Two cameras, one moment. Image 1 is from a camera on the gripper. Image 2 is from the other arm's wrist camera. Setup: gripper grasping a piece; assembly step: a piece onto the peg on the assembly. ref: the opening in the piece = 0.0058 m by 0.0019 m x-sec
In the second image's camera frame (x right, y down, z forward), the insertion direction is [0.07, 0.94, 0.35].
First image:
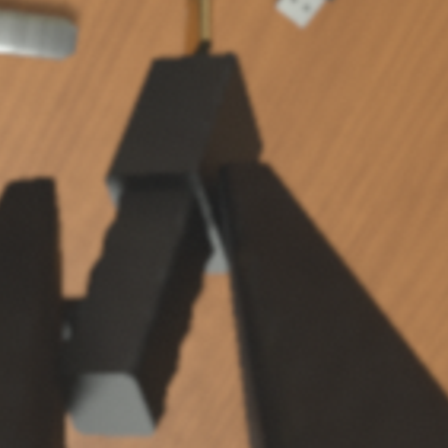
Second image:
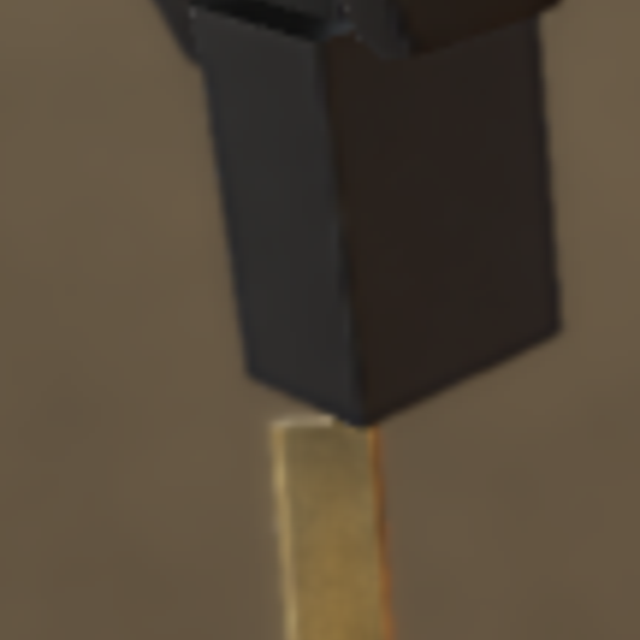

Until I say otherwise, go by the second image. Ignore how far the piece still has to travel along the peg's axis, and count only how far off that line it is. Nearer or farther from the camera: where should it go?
nearer

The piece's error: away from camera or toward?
Away from the camera.

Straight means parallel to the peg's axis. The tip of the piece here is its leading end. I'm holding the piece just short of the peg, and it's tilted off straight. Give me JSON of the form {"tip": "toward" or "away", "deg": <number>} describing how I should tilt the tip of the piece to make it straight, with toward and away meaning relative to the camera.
{"tip": "toward", "deg": 15.2}

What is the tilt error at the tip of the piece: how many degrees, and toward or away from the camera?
15.2° away from the camera

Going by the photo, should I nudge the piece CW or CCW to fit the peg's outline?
Nudge it 37.0° CW.

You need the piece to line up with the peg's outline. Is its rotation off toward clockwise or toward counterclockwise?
It's off toward counterclockwise.

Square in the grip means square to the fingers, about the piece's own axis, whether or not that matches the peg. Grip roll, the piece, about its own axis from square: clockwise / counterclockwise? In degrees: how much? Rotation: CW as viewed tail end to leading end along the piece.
12.9 degrees counterclockwise
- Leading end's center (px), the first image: (209, 103)
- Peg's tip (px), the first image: (198, 56)
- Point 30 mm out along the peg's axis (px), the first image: (198, 286)
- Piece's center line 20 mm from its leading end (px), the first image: (165, 228)
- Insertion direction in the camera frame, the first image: [0.04, -0.79, 0.61]
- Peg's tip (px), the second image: (324, 419)
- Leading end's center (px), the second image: (405, 358)
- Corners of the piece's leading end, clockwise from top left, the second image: (238, 380), (443, 287), (571, 336), (363, 436)
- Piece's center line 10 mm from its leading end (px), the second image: (384, 170)
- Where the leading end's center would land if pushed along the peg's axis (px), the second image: (407, 402)
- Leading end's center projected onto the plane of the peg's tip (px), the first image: (208, 87)

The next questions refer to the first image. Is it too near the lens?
No

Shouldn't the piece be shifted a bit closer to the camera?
Yes
